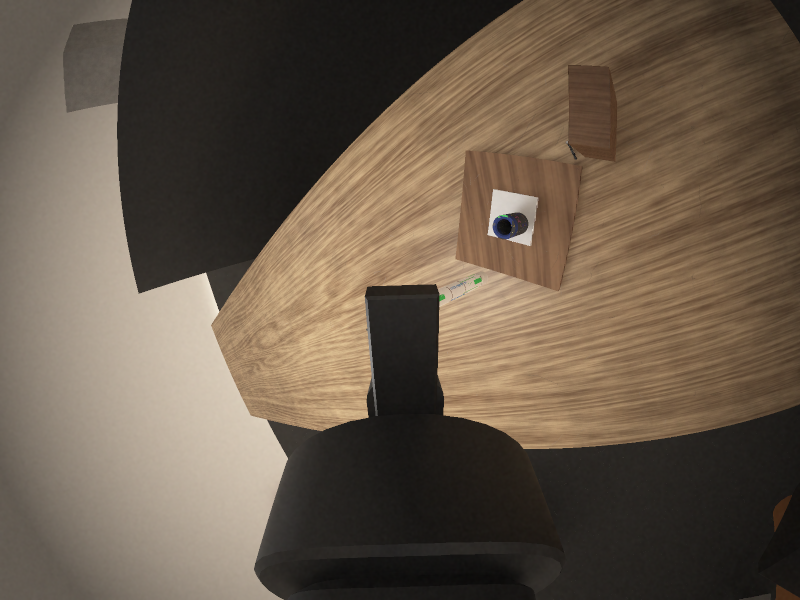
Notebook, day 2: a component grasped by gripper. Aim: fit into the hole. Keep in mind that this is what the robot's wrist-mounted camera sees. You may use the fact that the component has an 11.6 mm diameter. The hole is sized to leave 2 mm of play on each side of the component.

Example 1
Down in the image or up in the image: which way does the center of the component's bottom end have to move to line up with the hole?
Up
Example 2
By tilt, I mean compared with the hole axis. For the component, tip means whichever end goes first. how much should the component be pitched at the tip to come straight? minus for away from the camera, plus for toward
+2°
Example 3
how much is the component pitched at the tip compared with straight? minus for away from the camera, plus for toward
-2°
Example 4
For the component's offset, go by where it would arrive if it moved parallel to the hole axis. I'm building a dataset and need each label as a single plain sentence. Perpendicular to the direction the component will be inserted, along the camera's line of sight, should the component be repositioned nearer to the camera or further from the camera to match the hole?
It should be repositioned nearer to the camera.
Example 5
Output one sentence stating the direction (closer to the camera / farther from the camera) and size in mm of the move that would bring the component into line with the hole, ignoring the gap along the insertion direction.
Move it 18.3 mm closer to the camera.
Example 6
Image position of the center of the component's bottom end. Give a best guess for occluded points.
(482, 277)
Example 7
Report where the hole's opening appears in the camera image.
(503, 227)
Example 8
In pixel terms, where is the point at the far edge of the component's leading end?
(478, 279)
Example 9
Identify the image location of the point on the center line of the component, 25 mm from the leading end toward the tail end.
(469, 283)
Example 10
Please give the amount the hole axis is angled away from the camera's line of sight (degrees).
23
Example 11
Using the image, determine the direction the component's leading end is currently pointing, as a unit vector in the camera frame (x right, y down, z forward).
[0.64, -0.25, 0.73]
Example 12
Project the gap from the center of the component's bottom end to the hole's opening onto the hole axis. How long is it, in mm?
43.0 mm
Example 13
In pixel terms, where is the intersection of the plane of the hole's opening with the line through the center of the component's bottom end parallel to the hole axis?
(502, 267)
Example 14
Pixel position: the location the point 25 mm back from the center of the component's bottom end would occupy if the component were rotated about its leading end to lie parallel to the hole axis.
(468, 285)
